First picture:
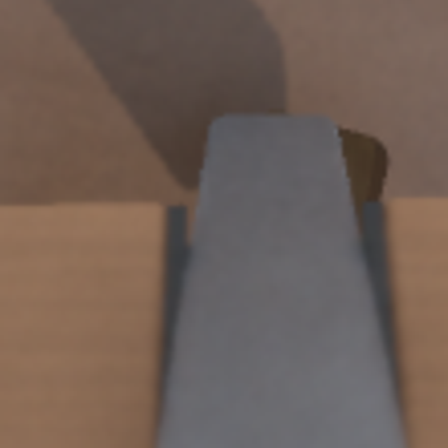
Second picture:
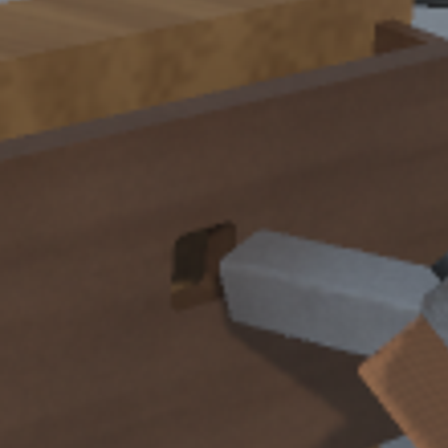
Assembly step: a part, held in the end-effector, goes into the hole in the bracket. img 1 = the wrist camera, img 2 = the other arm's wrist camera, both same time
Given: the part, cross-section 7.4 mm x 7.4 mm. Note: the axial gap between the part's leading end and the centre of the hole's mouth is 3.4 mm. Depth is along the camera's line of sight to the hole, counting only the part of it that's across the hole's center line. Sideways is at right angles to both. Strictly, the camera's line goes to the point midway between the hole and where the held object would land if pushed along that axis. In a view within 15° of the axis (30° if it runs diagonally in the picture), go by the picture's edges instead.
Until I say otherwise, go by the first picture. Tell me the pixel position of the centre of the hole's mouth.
[309, 196]
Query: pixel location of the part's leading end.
[274, 182]
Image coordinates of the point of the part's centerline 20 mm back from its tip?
[276, 259]
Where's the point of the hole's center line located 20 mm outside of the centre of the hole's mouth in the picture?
[369, 234]
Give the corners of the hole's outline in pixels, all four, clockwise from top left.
[259, 105], [393, 142], [361, 290], [224, 252]
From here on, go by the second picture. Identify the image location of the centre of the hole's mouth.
[203, 266]
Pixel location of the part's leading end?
[246, 274]
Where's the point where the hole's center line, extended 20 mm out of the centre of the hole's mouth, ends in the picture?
[336, 331]
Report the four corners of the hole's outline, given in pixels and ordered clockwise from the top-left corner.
[174, 236], [236, 219], [232, 295], [169, 313]
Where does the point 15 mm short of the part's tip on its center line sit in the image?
[357, 301]
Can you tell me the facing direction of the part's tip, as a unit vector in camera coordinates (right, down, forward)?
[-0.78, -0.06, 0.63]
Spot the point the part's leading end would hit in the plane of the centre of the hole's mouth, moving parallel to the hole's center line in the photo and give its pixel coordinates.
[224, 264]
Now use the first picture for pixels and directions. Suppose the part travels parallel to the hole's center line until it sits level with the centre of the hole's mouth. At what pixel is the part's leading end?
[266, 177]
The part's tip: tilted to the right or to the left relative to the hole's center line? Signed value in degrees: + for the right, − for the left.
7
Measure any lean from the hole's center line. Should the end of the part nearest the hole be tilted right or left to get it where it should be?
left
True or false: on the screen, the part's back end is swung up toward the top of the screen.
False
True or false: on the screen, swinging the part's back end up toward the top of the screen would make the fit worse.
False
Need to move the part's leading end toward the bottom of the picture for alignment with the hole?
Yes
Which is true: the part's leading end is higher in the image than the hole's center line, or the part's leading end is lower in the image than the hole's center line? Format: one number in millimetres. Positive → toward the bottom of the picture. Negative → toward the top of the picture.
-1.1
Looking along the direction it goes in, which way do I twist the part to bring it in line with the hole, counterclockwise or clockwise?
Twist it 16° clockwise.
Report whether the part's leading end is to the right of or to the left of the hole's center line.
Left
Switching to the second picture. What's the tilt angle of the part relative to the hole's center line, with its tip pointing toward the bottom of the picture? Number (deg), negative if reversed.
9
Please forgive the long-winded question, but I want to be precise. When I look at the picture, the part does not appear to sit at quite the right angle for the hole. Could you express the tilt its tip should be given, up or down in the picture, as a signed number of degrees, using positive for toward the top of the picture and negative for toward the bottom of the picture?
+9°
